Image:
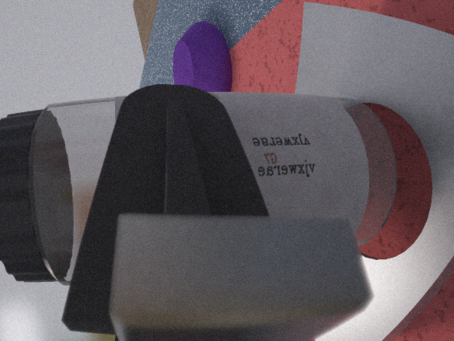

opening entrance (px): [367, 182]
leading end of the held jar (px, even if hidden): [346, 172]
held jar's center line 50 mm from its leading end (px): [231, 180]
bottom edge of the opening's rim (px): [375, 259]
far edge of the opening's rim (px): [319, 190]
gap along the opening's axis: 6 mm
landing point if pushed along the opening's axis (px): [356, 170]
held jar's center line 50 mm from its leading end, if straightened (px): [238, 190]
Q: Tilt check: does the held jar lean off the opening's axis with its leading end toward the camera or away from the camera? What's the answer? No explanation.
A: toward
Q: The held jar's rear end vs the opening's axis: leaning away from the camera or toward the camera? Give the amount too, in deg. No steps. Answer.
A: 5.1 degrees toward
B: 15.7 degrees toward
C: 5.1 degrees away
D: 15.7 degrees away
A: C
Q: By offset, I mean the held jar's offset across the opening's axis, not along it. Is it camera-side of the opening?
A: No.
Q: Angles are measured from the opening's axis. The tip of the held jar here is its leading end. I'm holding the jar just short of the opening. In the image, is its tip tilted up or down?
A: Down
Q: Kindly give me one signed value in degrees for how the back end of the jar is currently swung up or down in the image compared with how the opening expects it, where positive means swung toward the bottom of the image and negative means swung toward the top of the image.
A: -4.3°
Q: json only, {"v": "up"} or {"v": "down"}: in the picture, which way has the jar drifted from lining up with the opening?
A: {"v": "up"}
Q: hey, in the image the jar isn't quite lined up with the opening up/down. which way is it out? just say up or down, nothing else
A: up
